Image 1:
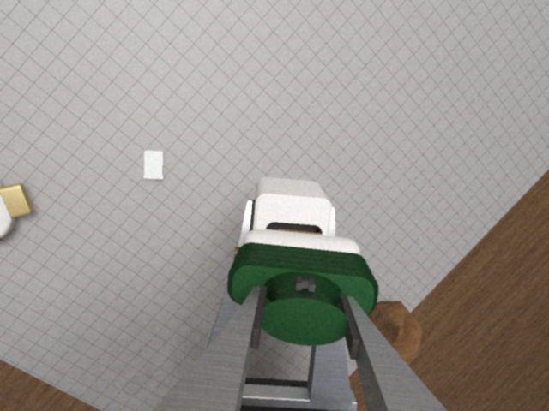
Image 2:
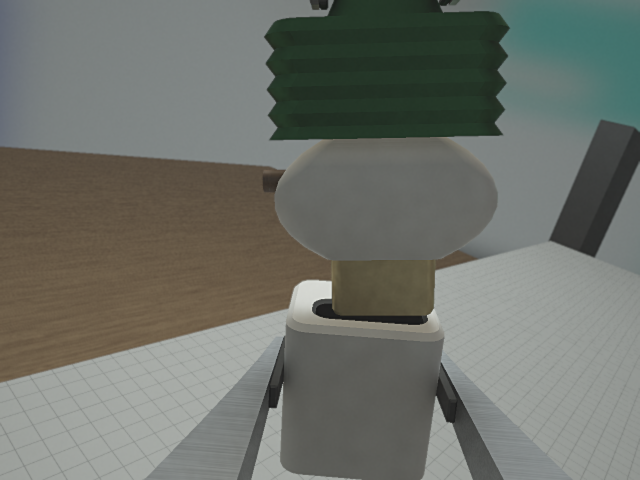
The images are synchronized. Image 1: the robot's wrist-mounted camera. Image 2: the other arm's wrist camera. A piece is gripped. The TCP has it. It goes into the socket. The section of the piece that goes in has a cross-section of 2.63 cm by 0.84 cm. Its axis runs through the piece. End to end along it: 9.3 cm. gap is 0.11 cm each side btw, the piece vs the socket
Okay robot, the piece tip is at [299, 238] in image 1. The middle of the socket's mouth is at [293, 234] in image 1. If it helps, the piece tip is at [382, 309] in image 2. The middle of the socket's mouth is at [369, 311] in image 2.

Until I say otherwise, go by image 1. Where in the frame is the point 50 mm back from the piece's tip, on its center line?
[301, 272]
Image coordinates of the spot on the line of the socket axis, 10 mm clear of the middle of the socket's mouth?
[295, 241]
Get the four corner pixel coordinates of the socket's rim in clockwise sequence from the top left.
[267, 223], [321, 227], [319, 245], [266, 241]
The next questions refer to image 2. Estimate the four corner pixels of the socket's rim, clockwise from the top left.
[317, 299], [419, 306], [426, 324], [314, 315]
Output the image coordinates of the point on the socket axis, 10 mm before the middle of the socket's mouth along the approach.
[372, 276]
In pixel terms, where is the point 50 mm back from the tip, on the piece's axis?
[383, 113]
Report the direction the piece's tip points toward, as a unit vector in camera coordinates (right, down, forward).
[0.02, 0.98, 0.21]
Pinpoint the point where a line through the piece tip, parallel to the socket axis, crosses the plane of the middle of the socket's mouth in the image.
[381, 314]
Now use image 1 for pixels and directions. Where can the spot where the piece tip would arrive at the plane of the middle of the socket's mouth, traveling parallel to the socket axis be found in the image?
[299, 237]
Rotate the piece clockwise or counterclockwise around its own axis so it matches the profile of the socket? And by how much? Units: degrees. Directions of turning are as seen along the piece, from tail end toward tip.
0.0 degrees
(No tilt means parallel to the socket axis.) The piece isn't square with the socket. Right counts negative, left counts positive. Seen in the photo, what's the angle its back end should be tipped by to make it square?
-3.2°
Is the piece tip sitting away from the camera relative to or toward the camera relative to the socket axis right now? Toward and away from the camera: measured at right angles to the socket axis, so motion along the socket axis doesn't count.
Away
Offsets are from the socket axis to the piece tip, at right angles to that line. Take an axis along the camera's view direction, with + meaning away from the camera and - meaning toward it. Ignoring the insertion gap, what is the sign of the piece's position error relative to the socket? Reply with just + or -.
+
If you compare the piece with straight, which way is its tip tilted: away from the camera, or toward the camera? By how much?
Away from the camera, 5.4 degrees
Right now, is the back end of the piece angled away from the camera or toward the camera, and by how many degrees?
Toward the camera, 5.4 degrees
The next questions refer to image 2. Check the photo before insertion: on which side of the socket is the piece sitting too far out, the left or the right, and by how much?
The right, 3.3 mm
